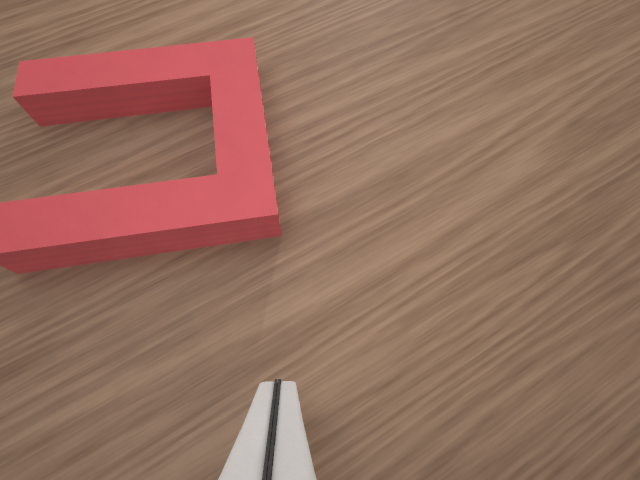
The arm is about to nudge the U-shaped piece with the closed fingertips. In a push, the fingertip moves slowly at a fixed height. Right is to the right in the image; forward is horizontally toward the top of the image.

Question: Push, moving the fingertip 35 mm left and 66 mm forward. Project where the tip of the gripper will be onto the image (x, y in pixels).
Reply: (189, 196)

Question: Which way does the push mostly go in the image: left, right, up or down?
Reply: up

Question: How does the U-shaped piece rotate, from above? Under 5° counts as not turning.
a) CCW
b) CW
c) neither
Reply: c
